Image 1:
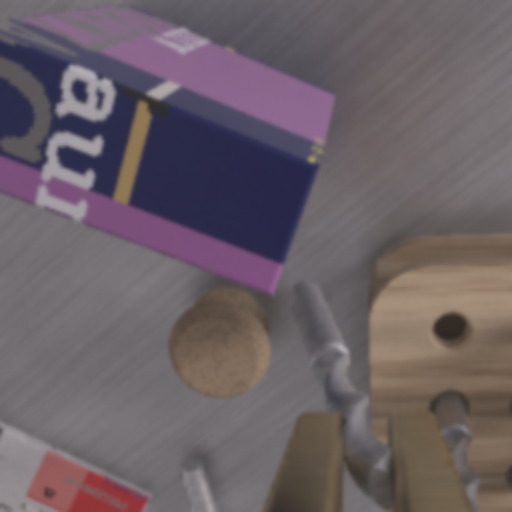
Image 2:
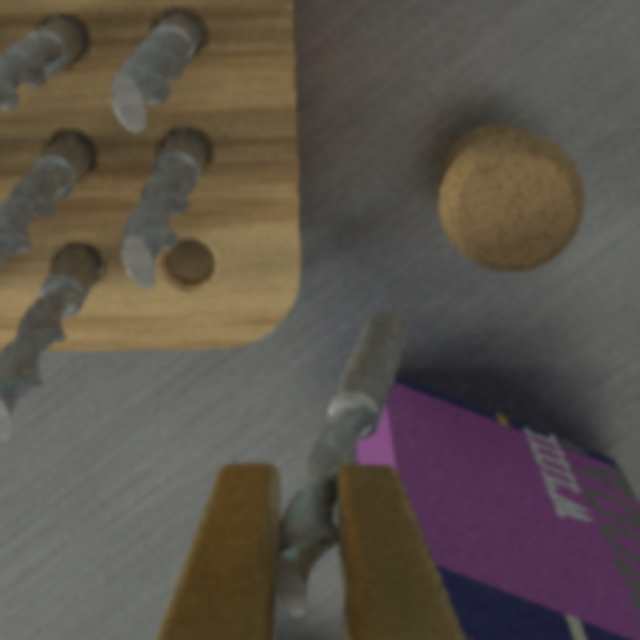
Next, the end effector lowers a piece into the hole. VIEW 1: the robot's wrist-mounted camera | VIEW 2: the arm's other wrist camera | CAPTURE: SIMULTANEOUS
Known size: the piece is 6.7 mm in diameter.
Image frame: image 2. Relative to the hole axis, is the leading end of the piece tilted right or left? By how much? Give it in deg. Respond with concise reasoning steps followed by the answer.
Leading end at (386, 330)
50 mm back along its center line: (333, 469)
If it were straight, that would be at (413, 477)
The difference has a component of 79.9 px left
At about 8.67 px/mm, that's 79.9 / 8.67 = 9.2 mm
Its back end leans asin(9.2 / 50) = 11° that way, so its leading end points right
=> 11° right
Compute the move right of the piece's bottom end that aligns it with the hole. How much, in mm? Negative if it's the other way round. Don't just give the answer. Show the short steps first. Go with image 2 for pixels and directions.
Leading end at (386, 330), hole at (190, 264)
Gap along the axis ≈ 4.3 mm
Pushed straight in, it lands at (384, 320)
Its miss has a component of 196.2 px right
Scale that way ≈ 6.43 px/mm
Offset = 196.2 / 6.43 = 30.5 mm
=> -30.5
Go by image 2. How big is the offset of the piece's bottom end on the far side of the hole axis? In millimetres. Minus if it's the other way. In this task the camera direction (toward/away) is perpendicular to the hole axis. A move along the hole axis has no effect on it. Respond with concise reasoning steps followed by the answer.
Image 2: leading end at (386, 330), hole at (190, 264)
Image 1: leading end at (304, 296), hole at (450, 331)
Let g be the gap along the axis, d the offset away from image 2's camera, and s the offset to the right in image 2
s ≈ 30.5 mm
In image 2 it looks 1.5 mm out along the axis: 0.3 g + 0.92 d - 0.24 s = 1.5
In image 1 it looks -14.3 mm out along the axis: 0.36 g - 0.89 d - 0.28 s = -14.3
Solving: g = 4.3 mm, d = 8.2 mm
=> 8.2
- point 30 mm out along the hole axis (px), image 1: (465, 390)
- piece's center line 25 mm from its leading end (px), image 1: (322, 341)
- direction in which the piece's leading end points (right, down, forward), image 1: [-0.19, -0.48, 0.86]
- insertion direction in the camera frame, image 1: [-0.01, -0.48, 0.88]
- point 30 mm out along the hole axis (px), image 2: (171, 329)
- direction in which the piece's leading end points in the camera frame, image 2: [0.27, -0.24, 0.93]
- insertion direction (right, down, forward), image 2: [0.08, -0.25, 0.97]
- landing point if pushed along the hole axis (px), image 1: (305, 289)
